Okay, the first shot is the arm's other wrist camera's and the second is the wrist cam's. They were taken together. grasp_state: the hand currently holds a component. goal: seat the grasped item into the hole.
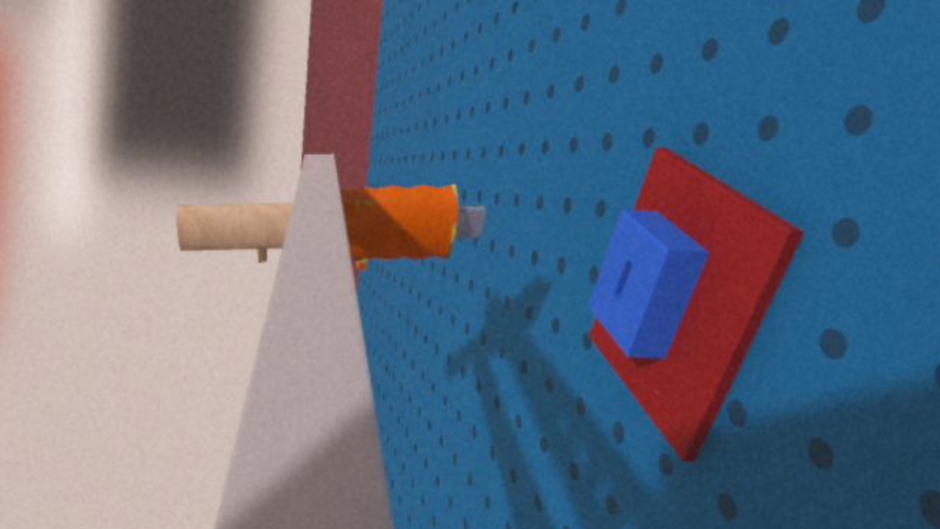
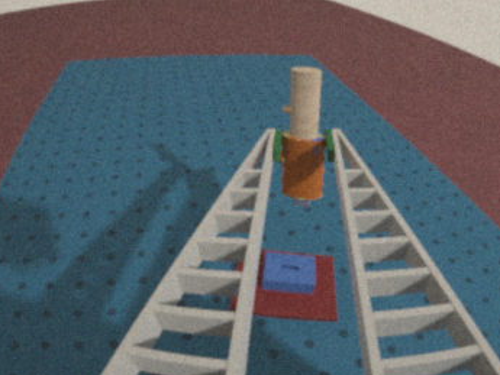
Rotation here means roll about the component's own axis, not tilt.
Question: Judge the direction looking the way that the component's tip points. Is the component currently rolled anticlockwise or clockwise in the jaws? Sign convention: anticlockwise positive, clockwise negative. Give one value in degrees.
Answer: -9
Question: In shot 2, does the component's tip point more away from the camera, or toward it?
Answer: Away
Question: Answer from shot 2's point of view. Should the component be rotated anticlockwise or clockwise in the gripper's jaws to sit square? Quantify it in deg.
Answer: Anticlockwise, 9°
